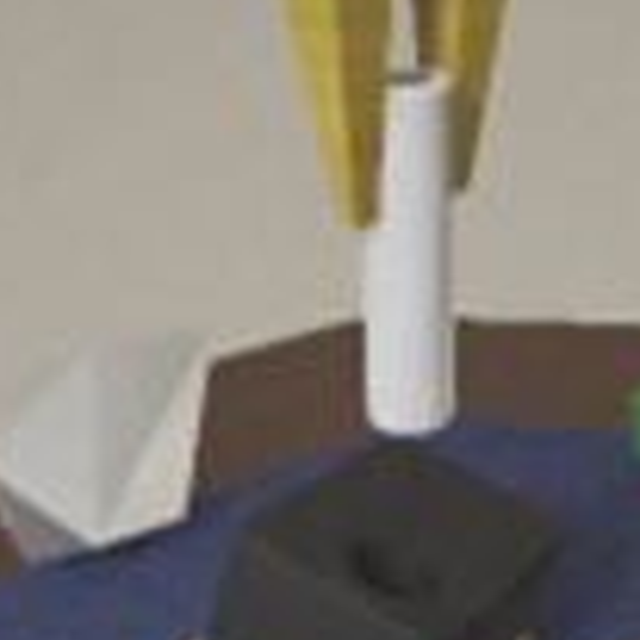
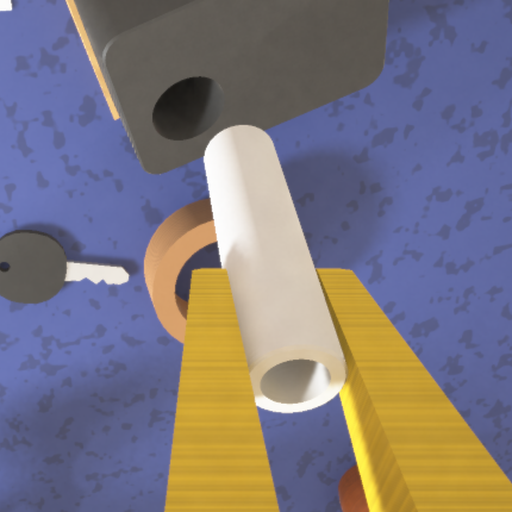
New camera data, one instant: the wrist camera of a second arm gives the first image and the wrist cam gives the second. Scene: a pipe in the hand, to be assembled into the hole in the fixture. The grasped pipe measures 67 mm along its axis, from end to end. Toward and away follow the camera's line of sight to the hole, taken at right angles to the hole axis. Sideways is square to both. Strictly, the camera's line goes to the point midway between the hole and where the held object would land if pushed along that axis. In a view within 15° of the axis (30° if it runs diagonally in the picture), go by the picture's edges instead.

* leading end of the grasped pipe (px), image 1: [410, 412]
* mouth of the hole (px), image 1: [392, 569]
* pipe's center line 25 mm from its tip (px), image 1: [408, 295]
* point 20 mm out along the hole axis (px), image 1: [424, 486]
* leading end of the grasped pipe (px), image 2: [239, 156]
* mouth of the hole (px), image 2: [188, 109]
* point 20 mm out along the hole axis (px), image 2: [215, 158]
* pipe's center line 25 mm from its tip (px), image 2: [255, 221]
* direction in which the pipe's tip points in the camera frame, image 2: [0.00, -0.67, 0.74]
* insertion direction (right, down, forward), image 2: [-0.28, -0.77, 0.58]
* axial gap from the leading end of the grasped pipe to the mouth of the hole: 3.09 cm
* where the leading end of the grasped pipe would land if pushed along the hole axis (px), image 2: [194, 78]
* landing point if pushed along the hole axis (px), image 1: [362, 542]

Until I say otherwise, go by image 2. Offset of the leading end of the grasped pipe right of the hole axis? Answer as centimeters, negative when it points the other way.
0.52

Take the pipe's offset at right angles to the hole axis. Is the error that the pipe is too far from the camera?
No

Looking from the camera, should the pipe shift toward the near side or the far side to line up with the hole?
Far side

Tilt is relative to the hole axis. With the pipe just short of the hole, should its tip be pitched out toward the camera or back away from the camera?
Out toward the camera

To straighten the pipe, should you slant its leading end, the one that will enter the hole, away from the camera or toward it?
toward

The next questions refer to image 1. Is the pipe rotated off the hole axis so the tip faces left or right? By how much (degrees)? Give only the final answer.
18° right
